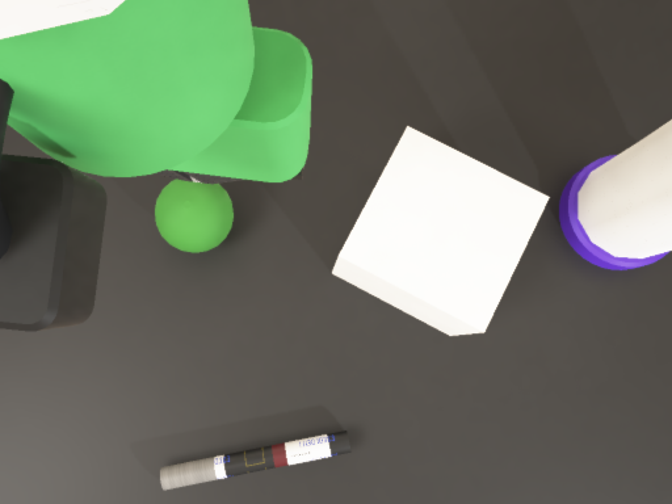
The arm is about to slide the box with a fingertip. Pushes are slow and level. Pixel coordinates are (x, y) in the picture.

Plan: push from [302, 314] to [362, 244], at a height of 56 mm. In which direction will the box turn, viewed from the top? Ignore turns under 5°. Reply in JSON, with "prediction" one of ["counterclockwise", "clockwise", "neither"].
{"prediction": "clockwise"}
